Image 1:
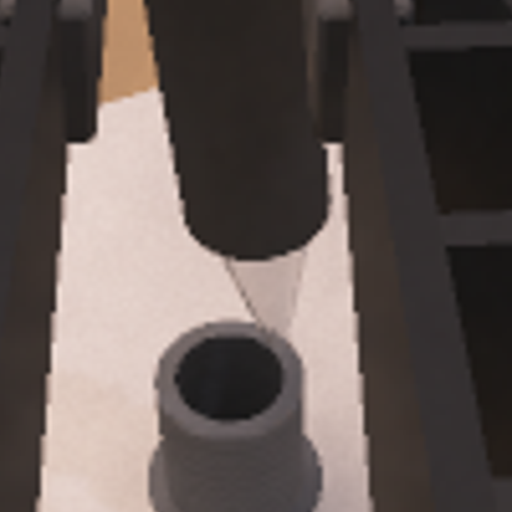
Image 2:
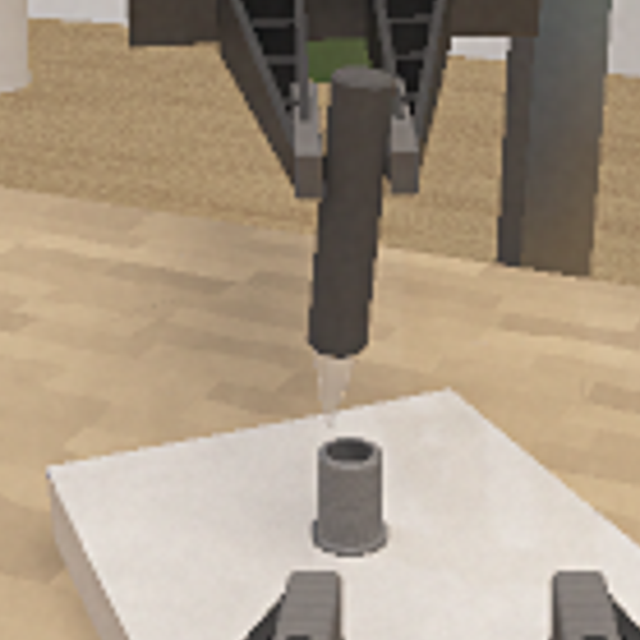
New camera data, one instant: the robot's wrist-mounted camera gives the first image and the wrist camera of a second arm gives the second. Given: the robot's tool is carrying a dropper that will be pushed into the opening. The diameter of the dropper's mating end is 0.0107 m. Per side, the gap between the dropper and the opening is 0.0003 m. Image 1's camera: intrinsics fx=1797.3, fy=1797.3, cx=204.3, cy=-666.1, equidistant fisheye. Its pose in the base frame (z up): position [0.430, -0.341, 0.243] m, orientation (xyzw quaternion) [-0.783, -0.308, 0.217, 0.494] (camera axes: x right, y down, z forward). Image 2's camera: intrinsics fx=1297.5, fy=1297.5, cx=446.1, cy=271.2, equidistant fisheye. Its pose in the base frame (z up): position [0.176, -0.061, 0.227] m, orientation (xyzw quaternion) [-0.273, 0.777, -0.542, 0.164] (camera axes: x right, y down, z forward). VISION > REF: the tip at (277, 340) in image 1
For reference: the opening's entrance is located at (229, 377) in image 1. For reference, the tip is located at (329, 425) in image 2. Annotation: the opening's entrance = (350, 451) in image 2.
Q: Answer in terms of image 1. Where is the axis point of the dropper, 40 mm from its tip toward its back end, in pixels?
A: (238, 77)
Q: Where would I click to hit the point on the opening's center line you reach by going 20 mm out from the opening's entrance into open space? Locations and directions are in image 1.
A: (224, 272)
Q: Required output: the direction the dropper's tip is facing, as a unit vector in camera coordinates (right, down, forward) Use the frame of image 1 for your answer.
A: [0.11, 0.92, 0.36]
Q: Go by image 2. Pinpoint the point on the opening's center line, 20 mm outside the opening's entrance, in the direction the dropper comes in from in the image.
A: (350, 376)
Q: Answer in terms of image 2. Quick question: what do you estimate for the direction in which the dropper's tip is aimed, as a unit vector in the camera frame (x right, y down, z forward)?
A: [-0.12, 0.91, 0.40]
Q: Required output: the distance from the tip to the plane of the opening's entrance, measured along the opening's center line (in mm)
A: 7.2 mm
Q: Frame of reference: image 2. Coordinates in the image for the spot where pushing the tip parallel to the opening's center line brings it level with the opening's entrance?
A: (329, 451)
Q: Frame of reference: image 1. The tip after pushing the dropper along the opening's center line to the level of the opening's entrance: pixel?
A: (278, 376)
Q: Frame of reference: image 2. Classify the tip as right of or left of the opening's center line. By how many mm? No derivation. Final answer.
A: Left, 5.1 mm
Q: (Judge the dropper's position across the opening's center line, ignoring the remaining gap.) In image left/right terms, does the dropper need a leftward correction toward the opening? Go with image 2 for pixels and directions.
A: No
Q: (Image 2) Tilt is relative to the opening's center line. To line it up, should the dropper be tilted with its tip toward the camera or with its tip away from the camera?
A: Tilt it 3° with its tip toward the camera.
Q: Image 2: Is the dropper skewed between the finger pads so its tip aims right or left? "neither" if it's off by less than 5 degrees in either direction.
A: Left
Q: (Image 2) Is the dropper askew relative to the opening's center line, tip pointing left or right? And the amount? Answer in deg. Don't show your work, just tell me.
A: Left, 4 degrees
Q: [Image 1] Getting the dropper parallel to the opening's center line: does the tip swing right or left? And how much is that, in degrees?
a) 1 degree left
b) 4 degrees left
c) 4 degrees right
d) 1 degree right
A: b
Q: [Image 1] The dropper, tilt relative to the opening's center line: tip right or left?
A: Right
